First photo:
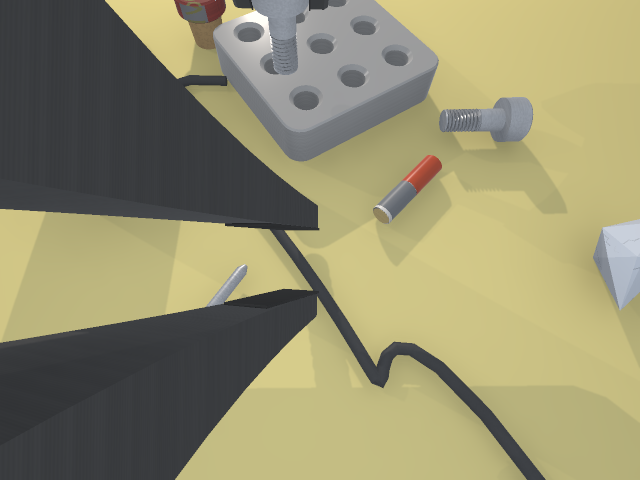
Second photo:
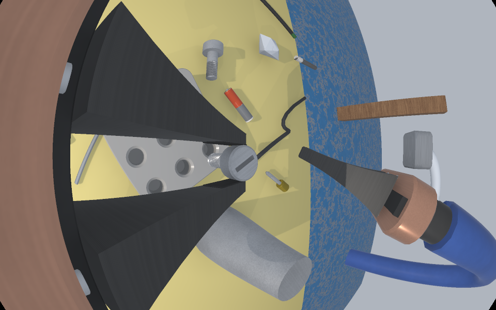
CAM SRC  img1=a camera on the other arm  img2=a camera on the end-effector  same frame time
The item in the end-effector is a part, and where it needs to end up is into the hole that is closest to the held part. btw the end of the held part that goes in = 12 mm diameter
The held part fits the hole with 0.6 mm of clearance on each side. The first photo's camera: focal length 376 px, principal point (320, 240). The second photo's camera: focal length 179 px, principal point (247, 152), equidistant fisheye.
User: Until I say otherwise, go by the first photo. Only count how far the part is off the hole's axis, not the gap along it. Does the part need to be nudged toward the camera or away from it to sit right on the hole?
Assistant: Toward it

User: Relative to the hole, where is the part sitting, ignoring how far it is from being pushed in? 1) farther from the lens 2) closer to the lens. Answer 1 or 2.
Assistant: 1

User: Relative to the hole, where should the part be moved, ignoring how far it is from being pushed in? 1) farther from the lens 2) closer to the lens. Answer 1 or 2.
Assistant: 2

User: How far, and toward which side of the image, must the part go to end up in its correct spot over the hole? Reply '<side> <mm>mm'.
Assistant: right 9.3mm
